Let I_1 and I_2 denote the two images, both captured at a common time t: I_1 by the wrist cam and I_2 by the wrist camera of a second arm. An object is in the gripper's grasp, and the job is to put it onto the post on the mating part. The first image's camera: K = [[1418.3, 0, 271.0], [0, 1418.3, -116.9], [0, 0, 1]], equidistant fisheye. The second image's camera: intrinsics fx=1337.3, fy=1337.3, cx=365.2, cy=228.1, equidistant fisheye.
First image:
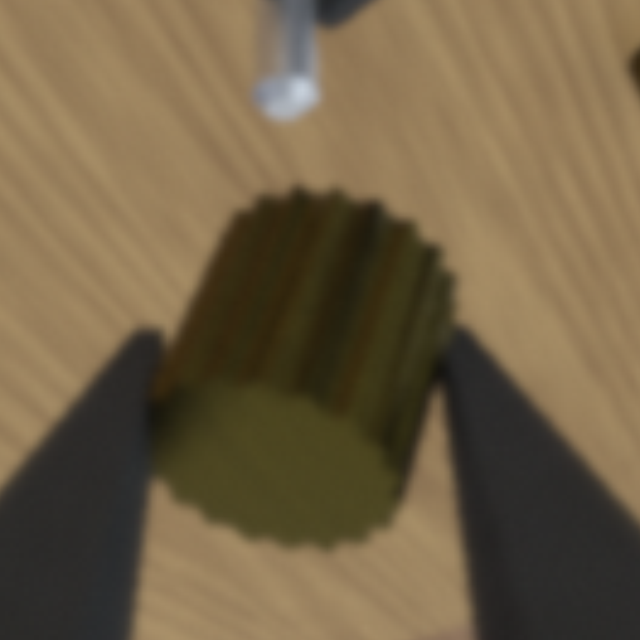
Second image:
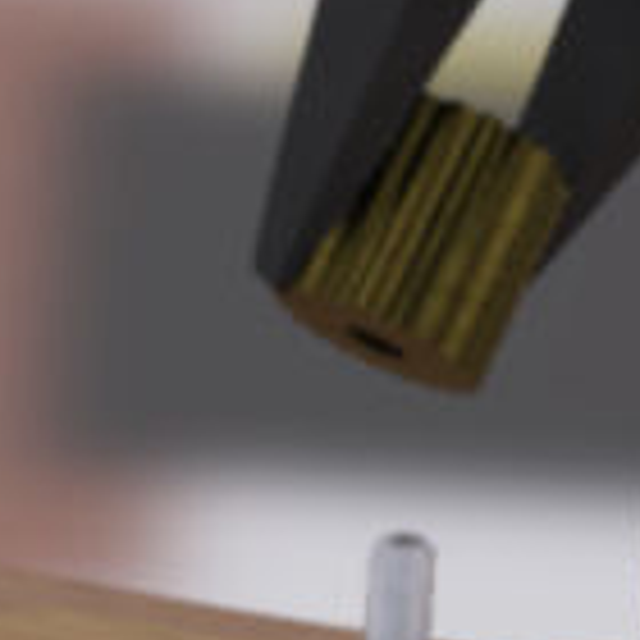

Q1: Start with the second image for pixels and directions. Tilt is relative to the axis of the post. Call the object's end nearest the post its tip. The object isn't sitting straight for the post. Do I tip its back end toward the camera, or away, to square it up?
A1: Toward
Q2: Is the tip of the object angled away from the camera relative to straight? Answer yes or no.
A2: no
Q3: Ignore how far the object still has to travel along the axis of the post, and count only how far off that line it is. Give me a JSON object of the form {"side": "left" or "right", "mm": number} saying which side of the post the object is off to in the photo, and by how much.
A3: {"side": "left", "mm": 3}
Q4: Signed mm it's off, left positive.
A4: 3 mm
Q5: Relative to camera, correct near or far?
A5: Far
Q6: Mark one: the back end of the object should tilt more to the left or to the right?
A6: left
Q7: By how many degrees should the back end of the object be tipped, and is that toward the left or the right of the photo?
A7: 21°, toward the left.
